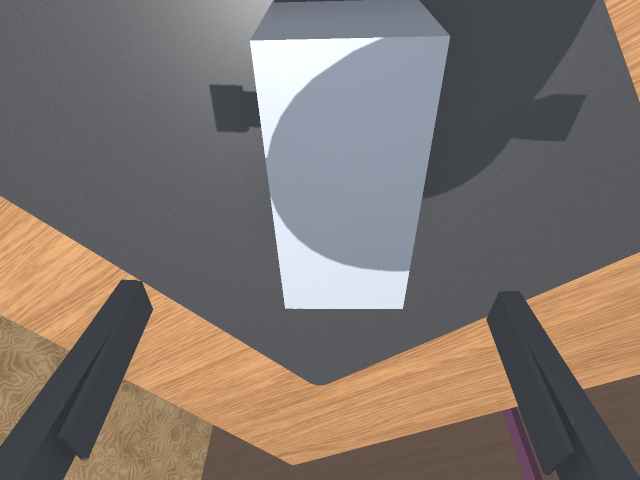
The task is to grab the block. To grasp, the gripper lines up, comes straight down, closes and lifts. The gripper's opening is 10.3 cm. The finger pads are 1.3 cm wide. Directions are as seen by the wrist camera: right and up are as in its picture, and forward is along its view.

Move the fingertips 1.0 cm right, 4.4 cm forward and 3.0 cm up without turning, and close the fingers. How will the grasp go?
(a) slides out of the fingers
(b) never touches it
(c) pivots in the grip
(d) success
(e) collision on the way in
b
